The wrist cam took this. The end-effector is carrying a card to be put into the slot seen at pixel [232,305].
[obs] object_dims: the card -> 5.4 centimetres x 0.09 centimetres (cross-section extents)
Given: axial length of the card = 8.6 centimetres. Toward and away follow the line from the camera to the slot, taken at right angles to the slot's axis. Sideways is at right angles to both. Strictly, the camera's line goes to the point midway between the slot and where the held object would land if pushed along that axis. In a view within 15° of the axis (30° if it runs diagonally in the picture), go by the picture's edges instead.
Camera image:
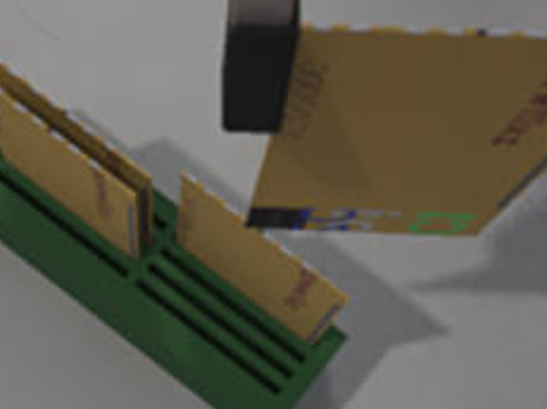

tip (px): (358, 231)
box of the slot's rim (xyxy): [158, 246, 308, 364]
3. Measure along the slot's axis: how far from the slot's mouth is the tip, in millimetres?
Hard to tell from this far: probably 46 to 77 mm. A closer look would settle it.
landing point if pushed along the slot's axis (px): (307, 308)
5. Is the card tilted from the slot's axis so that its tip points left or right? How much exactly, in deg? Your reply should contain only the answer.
0.0°
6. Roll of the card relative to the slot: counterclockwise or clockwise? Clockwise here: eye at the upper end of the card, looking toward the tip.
counterclockwise
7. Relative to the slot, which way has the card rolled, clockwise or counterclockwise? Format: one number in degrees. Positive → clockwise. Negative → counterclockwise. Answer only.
-36.1
